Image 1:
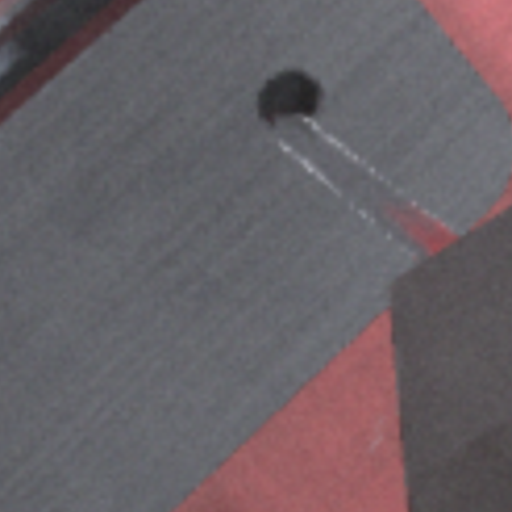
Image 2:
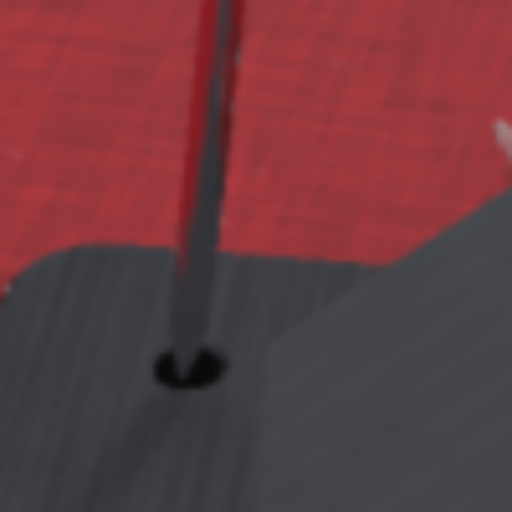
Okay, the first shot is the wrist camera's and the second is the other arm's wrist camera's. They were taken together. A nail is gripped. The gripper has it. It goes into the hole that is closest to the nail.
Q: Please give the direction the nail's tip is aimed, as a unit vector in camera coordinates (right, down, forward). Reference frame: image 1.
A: [-0.44, -0.20, 0.88]
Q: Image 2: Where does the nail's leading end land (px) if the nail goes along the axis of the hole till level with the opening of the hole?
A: (182, 379)
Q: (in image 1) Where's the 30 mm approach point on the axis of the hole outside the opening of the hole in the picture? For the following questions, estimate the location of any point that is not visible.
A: (380, 195)
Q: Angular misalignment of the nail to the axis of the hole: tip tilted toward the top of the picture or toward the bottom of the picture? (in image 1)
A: up
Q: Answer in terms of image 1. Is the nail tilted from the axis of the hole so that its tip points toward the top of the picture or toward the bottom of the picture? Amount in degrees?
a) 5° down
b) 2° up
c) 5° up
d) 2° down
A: b
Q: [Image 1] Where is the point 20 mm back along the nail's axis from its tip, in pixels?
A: (352, 179)
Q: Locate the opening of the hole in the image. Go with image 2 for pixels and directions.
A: (188, 364)
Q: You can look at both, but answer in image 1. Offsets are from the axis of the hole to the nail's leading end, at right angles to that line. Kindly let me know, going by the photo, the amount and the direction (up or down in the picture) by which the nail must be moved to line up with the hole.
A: Up, 1.2 mm
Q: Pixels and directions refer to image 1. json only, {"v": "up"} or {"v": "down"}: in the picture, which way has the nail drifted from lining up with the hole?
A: {"v": "down"}
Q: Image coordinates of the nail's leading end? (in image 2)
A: (182, 377)
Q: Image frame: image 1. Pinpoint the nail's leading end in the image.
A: (275, 117)
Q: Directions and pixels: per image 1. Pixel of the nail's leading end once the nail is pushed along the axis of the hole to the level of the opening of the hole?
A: (274, 116)
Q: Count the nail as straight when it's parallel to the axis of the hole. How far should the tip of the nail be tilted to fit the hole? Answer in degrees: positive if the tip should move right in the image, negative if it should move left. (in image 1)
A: +6°
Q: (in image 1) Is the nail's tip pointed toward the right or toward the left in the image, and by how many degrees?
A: Toward the left, 6°
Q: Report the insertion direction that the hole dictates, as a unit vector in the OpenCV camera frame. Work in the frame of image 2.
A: [-0.04, 0.85, 0.52]
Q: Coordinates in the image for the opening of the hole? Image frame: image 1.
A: (291, 103)
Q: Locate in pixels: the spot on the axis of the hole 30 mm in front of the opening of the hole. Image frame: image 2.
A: (183, 87)
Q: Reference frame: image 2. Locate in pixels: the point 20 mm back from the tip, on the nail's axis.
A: (203, 189)
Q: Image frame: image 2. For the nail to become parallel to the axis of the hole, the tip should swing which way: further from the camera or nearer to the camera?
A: further
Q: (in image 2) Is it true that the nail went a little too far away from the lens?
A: No
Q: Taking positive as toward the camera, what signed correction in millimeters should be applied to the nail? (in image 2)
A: -2.1 mm
